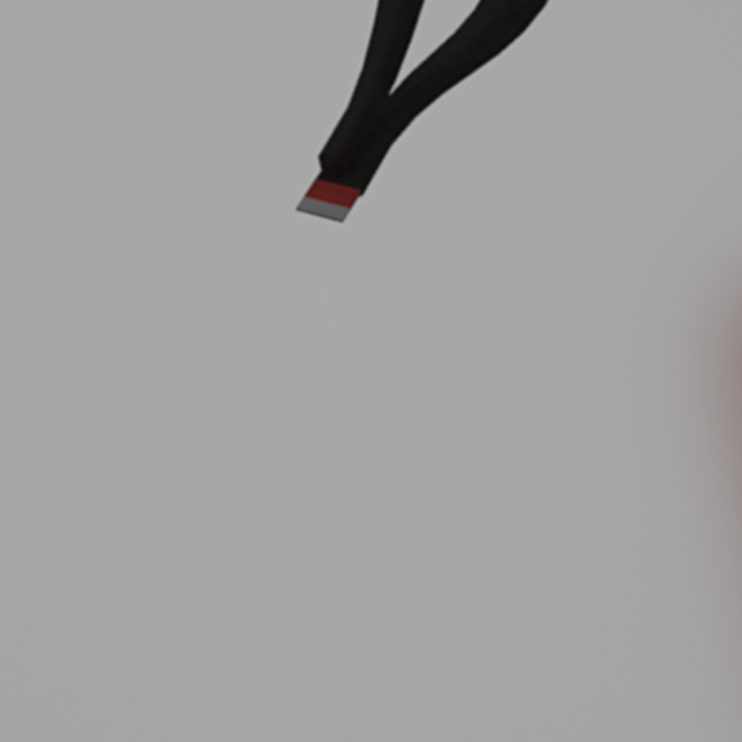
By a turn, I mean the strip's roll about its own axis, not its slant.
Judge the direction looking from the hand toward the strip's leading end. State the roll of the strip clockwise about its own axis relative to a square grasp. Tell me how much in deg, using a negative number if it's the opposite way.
-18.2
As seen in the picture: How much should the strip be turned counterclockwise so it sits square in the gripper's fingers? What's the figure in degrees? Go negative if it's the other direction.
18.2
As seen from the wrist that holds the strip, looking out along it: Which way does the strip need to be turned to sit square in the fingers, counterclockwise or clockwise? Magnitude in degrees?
18.2° clockwise
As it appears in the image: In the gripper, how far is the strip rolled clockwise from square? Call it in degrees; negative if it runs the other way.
18.2
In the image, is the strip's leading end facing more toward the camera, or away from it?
Toward
